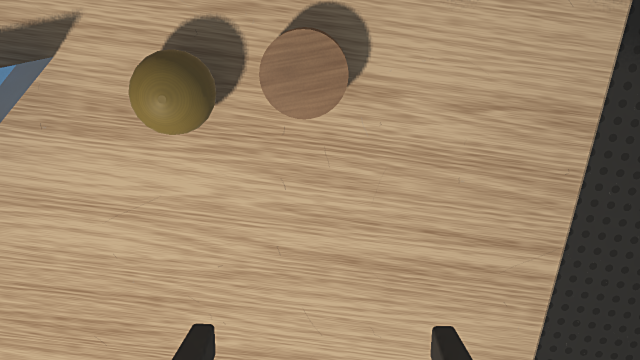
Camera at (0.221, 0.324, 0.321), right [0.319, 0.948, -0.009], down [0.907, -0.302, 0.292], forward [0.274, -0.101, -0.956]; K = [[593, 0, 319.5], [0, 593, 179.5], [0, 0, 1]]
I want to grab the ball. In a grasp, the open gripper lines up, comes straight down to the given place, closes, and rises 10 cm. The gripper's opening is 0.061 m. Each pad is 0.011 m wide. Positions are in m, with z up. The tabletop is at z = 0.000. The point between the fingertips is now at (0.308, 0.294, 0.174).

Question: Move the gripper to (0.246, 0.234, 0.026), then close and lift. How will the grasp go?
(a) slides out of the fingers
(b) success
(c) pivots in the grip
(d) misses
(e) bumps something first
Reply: b

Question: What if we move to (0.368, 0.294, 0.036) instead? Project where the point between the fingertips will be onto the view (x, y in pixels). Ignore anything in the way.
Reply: (359, 290)

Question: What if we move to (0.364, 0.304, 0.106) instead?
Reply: (389, 354)
